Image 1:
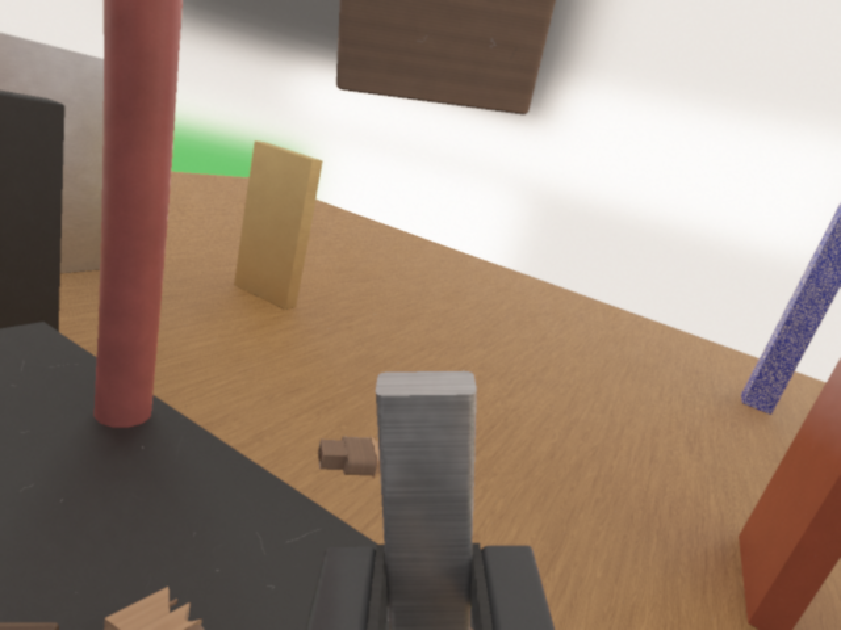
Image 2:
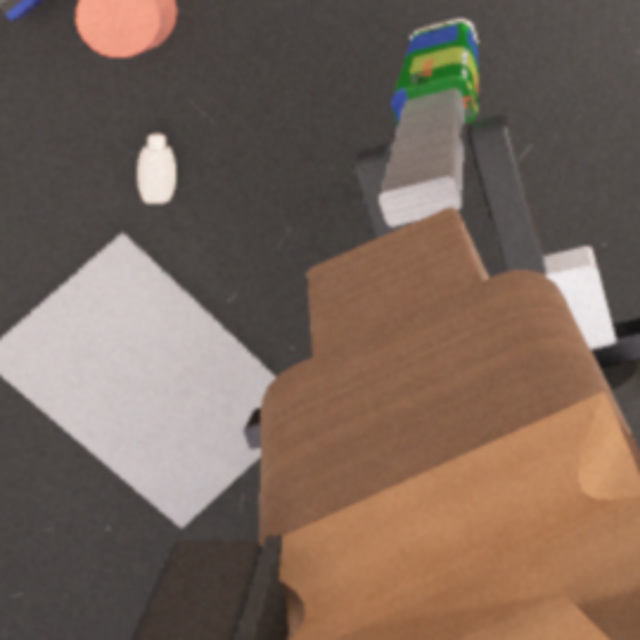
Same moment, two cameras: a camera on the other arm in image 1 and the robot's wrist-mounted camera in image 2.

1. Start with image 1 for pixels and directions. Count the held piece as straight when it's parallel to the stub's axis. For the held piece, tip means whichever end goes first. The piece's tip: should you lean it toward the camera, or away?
toward
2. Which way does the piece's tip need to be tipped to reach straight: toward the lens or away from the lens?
Toward the lens, by 10.3°.
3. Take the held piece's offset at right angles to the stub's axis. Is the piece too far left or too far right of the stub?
right
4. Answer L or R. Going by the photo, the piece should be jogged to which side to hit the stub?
L
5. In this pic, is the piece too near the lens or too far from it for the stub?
Too far
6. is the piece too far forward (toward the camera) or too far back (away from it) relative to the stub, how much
too far back, 5 mm
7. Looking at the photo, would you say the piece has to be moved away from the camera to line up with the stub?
No
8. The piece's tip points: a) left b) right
a
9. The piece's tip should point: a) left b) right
b
